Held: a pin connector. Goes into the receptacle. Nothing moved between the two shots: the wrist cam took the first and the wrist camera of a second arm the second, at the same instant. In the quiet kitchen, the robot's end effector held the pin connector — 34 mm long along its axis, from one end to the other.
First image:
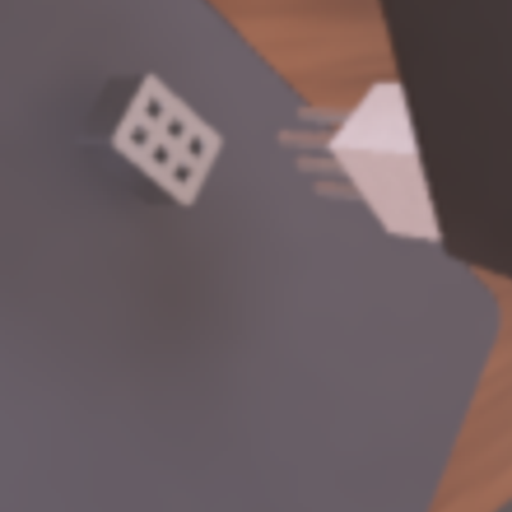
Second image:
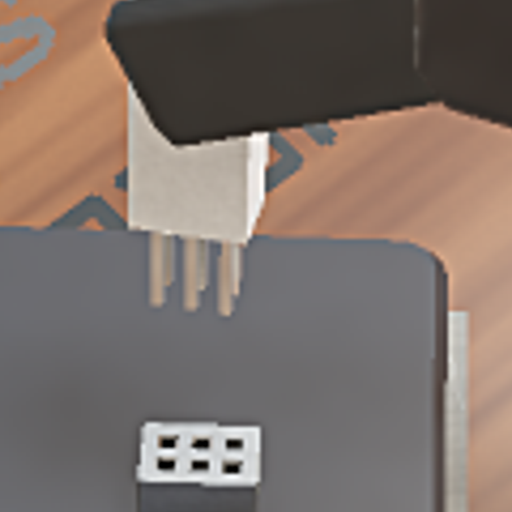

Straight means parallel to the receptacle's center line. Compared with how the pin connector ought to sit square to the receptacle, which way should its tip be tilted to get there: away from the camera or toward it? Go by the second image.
Away from the camera

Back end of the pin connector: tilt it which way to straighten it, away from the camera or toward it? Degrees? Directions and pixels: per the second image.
Toward the camera, 5°

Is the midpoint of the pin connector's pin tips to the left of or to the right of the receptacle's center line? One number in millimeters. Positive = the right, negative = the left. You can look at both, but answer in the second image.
-0.2

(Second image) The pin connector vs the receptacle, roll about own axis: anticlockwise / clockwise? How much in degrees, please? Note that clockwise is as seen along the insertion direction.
Clockwise, 10°

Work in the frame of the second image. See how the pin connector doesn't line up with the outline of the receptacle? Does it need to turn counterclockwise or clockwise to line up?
counterclockwise

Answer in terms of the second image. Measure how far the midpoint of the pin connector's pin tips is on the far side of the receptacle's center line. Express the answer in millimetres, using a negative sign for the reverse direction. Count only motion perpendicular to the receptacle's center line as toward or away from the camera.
0.6

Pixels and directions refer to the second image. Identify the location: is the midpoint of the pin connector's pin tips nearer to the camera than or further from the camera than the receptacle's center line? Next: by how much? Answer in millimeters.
Further, 0.6 mm

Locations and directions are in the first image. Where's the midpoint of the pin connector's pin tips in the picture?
(310,151)

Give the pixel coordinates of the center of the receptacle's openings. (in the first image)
(169,141)

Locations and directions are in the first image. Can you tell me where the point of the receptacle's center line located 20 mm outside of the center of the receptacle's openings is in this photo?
(361,142)

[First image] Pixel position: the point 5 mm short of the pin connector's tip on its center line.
(359,156)

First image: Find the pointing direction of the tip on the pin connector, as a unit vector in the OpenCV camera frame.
[-0.79, -0.11, 0.60]

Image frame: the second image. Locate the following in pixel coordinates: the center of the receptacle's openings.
(200,453)

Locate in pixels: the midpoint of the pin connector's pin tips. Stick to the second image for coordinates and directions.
(196,296)

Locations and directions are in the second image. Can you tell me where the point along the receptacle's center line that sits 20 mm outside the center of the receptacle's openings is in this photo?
(199,250)

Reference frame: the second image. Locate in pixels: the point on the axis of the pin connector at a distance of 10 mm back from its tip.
(197,181)

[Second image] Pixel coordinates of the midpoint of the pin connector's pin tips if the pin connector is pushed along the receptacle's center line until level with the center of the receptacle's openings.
(196,448)

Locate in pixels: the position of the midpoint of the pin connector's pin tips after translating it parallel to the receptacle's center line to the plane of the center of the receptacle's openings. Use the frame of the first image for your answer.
(168,149)

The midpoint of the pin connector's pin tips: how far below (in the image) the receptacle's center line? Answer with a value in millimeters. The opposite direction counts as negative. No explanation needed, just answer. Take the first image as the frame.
0.6
